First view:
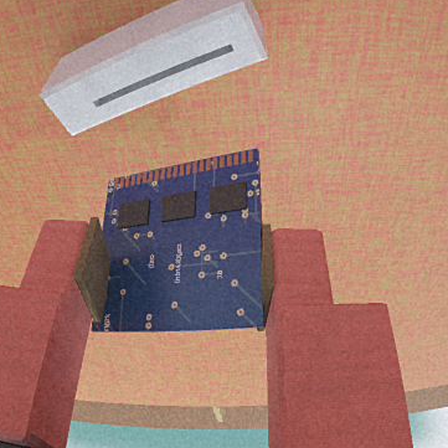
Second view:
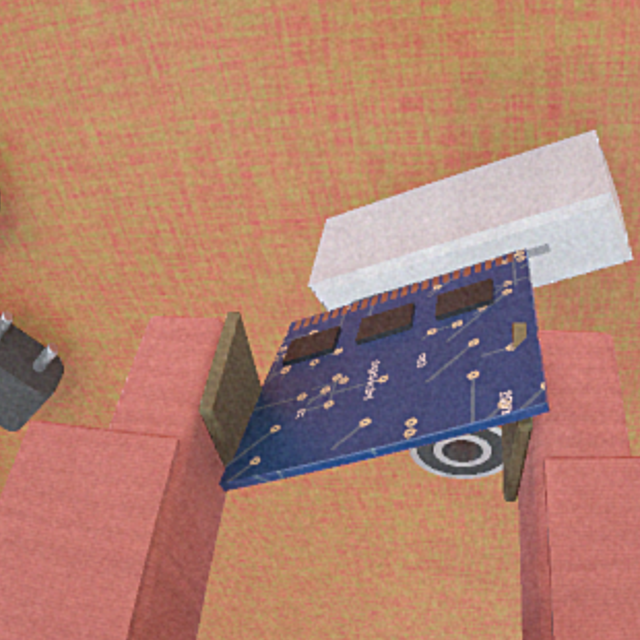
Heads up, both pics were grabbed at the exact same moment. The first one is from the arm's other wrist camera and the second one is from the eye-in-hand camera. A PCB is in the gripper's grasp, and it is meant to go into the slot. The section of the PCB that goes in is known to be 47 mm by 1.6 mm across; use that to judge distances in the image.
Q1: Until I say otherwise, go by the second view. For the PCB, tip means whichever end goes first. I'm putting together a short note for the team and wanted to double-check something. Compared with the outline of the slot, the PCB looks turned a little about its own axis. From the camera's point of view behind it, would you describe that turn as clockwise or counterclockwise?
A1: Clockwise

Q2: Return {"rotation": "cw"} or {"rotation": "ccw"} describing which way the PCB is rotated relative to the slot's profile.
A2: {"rotation": "cw"}

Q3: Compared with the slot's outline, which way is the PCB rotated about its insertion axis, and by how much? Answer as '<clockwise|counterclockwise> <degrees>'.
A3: clockwise 2

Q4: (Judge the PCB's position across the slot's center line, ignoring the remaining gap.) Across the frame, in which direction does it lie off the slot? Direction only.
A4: left

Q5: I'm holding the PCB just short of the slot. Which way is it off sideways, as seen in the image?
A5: Left.

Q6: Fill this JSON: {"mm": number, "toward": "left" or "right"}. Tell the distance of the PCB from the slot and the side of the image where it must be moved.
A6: {"mm": 8, "toward": "right"}

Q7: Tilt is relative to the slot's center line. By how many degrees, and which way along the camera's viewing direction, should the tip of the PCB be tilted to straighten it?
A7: 16° toward the camera

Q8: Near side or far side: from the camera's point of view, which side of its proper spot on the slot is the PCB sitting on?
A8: Near side

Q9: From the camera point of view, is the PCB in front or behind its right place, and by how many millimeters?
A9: In front, 16 mm

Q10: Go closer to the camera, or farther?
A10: Farther.

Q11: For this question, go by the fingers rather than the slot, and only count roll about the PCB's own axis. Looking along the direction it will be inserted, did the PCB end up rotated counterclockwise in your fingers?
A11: Yes
